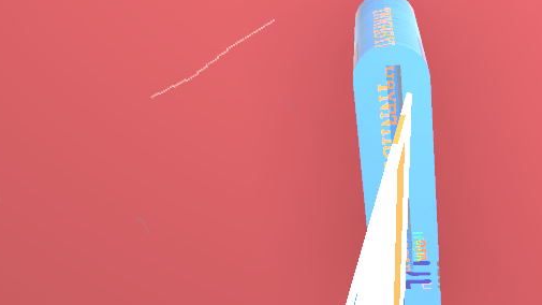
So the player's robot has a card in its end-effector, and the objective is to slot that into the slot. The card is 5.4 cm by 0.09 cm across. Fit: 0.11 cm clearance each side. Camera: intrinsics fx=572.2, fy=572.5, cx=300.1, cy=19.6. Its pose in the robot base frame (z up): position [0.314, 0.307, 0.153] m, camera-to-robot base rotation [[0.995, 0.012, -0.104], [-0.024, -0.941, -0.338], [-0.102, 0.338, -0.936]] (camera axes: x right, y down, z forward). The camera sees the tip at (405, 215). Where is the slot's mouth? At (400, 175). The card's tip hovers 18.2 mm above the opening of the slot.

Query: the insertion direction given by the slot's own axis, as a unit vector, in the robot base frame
[0.00, 0.00, -1.00]
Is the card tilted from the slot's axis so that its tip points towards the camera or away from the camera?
away
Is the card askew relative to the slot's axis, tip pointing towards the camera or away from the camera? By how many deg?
4.0 degrees away
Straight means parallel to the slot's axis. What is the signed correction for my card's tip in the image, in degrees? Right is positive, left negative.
-10.3°
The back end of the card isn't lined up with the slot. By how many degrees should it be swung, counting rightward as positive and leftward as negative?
+10.3°
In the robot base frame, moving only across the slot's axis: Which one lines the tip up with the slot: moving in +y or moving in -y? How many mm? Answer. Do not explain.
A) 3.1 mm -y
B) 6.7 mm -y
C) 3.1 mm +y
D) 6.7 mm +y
A
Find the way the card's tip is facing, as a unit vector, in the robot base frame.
[0.19, -0.05, -0.98]
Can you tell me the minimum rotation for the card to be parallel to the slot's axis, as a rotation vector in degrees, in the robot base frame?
[3, 11, 0]
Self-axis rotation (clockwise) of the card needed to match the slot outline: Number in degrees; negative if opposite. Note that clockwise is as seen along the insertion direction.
-4.8
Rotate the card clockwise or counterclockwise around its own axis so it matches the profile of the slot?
counterclockwise
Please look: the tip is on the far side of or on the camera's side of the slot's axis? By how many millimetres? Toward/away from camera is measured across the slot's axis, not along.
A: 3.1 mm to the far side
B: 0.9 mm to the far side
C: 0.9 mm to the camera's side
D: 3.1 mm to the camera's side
D
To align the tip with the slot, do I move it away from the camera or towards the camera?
away
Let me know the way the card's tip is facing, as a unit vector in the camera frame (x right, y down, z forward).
[0.29, -0.29, 0.91]
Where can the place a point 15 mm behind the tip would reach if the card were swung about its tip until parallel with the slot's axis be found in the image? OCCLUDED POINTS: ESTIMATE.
(411, 271)
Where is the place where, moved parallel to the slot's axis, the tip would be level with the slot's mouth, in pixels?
(399, 164)
